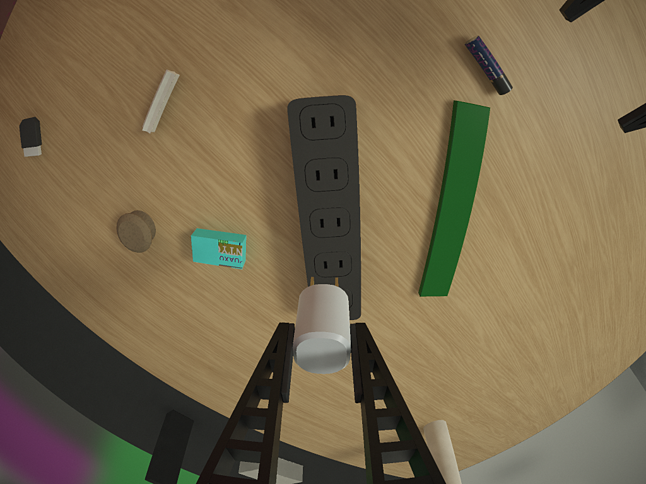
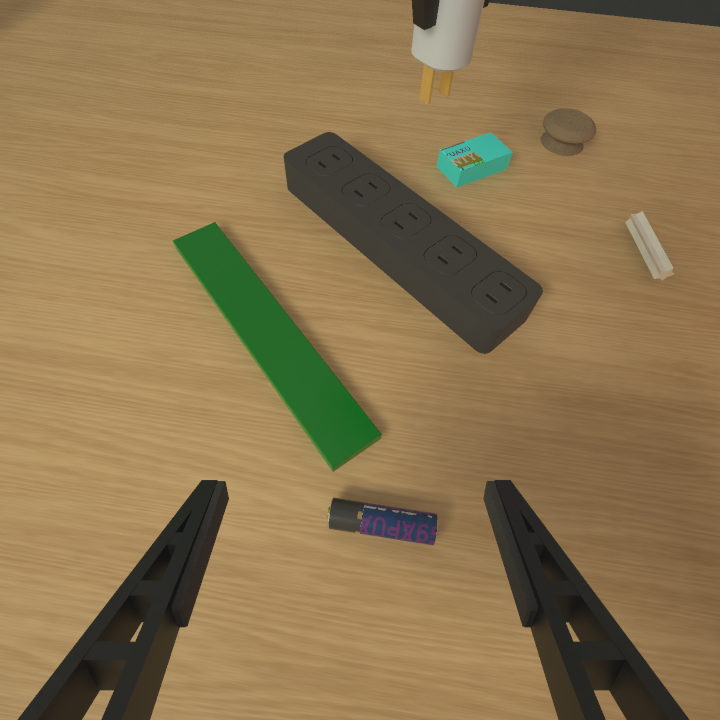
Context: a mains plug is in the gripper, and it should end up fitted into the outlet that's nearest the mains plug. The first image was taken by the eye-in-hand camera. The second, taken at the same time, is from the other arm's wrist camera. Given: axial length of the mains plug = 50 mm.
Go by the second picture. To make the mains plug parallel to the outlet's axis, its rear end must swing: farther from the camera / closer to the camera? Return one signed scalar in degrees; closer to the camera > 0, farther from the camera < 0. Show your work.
If it were straight, the mains plug would be seen about 60° from end-on
It's seen about 63° from end-on
Its rear end leans 63 - 60 = 3° farther from the camera, so its tip points closer to the camera
=> 3
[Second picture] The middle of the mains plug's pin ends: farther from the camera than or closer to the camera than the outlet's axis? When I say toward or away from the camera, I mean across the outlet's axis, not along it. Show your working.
The second picture: tip at (434, 98), outlet at (406, 220)
The first picture: tip at (324, 281), outlet at (330, 223)
Let g be the gap along the axis, d the offset away from the second picture's camera, and s the offset to the right in the second picture
s ≈ 4.4 mm
In the second picture it looks 58.3 mm out along the axis: 0.74 g + 0.67 d - 0.01 s = 58.3
In the first picture it looks -4.1 mm across the axis (right is positive): -0.76 d - 0.65 s = -4.1
Solving: g = 77.4 mm, d = 1.6 mm
=> Farther
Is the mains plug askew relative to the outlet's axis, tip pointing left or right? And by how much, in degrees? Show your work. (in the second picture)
Tip at (434, 98)
30 mm back along its center line: (445, 28)
If it were straight, that would be at (446, 29)
The difference has a component of 0.6 px left
At about 2.31 px/mm, that's 0.6 / 2.31 = 0.3 mm
Its rear end leans asin(0.3 / 30) = 1° that way, so its tip points right
=> Right, 1°
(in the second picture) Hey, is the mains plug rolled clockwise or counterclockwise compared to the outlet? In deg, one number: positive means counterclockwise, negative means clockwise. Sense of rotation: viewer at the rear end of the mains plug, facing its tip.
-4
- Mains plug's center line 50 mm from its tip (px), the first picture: (321, 357)
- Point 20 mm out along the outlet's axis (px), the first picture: (330, 235)
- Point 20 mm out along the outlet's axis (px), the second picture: (410, 194)
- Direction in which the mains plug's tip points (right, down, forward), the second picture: [-0.03, 0.54, 0.84]
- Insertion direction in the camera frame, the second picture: [-0.03, 0.50, 0.86]
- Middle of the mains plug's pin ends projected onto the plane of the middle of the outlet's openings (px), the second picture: (413, 219)
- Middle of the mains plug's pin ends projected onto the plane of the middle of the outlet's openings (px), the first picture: (324, 220)
